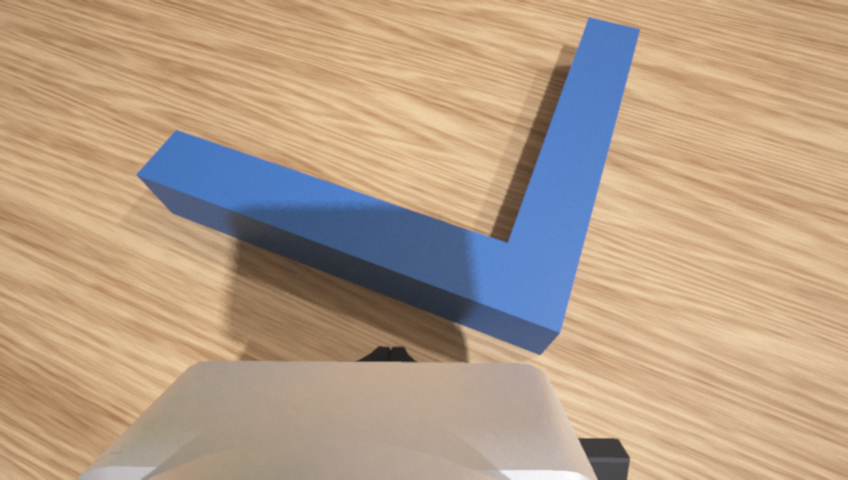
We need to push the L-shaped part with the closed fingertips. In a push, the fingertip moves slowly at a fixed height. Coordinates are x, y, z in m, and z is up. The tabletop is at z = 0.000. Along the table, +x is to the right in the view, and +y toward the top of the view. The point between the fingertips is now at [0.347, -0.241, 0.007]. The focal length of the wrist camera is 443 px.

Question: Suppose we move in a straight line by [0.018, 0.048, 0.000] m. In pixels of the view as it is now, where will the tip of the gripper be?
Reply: [449, 214]

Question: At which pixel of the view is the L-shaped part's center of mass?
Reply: [457, 191]

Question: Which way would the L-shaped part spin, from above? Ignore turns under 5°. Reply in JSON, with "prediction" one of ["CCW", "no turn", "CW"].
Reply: {"prediction": "no turn"}
